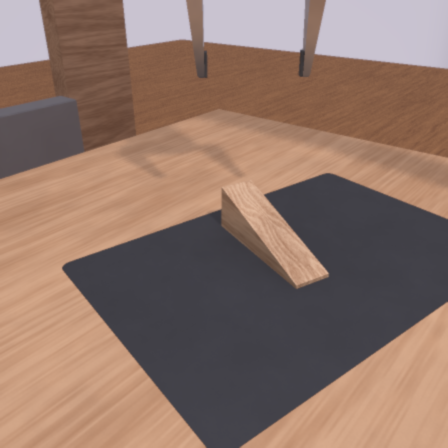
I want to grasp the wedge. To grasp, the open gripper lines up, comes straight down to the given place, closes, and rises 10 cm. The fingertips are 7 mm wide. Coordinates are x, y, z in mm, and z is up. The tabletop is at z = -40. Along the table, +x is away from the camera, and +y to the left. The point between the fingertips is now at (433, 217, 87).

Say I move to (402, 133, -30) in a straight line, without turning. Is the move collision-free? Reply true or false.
true
